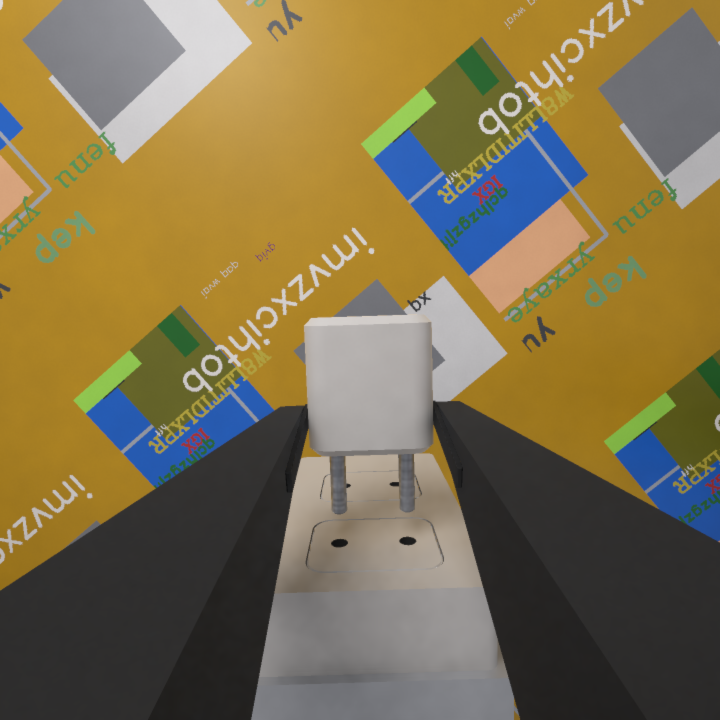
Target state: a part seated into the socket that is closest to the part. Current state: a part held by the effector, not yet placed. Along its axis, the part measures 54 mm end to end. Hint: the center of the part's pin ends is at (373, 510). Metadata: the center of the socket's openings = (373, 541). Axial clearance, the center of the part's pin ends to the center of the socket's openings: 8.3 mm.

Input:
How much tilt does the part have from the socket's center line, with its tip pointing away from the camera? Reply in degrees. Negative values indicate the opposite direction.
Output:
0

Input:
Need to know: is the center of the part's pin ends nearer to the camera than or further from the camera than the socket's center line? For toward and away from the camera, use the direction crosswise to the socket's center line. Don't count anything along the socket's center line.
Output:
further

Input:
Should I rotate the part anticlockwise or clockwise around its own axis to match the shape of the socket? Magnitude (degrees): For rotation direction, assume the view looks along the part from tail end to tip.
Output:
0°

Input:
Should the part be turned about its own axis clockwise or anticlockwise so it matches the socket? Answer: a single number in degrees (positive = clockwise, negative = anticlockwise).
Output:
0

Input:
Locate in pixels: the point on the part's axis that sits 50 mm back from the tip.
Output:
(367, 332)

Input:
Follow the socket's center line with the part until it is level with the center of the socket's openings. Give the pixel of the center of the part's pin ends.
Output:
(374, 538)
